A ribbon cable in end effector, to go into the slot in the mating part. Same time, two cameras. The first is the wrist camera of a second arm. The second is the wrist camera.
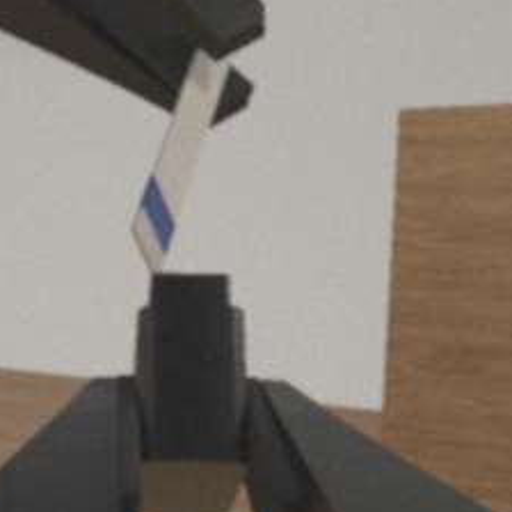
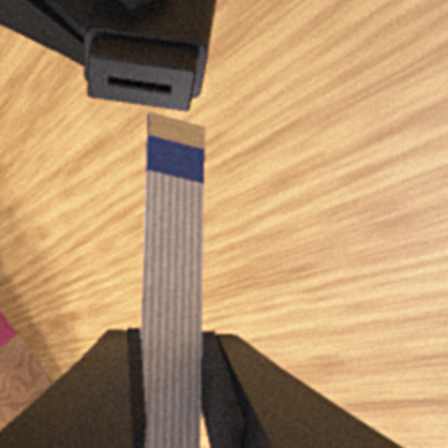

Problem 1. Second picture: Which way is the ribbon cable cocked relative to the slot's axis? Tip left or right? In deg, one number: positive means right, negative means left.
-9

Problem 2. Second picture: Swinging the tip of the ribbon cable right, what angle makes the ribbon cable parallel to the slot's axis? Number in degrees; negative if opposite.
9
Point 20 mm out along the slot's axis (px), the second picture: [120, 170]

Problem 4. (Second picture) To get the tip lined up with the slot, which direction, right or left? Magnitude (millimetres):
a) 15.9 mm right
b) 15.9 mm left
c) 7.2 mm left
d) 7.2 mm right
c

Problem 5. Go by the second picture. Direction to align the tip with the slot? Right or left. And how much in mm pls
7.2 mm left
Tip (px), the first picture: [144, 254]

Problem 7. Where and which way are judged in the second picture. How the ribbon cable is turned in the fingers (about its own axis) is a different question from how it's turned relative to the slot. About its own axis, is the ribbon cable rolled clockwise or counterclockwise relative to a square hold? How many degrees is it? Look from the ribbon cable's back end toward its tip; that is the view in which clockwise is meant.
23 deg clockwise
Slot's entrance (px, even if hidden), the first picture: [184, 308]
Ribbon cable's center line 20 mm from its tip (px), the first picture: [180, 151]
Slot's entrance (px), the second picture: [139, 85]

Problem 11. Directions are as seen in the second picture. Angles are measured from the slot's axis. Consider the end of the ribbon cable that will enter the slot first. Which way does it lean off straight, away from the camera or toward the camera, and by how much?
Toward the camera, 15°

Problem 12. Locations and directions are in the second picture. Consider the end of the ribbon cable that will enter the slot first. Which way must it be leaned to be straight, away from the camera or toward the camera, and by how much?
Away from the camera, 15°
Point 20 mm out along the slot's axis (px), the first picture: [182, 174]
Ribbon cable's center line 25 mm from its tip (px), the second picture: [173, 268]

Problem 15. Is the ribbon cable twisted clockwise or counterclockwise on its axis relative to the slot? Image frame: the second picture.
Clockwise

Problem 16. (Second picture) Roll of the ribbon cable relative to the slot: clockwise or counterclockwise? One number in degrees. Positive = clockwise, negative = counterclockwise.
23
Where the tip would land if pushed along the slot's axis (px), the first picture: [144, 334]

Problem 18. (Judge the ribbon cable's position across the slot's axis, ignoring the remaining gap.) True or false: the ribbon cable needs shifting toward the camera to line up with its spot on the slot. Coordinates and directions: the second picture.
False

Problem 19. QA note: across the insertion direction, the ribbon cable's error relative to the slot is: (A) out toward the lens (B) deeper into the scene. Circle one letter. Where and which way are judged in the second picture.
A
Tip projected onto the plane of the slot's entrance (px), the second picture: [185, 69]
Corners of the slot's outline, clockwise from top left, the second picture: [109, 77], [170, 86], [169, 93], [108, 84]
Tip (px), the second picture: [176, 120]

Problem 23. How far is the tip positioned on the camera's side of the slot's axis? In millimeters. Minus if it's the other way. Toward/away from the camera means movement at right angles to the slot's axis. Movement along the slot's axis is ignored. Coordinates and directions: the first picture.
-7.2

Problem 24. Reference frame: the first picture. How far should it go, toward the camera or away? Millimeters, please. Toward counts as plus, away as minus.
+7.2 mm
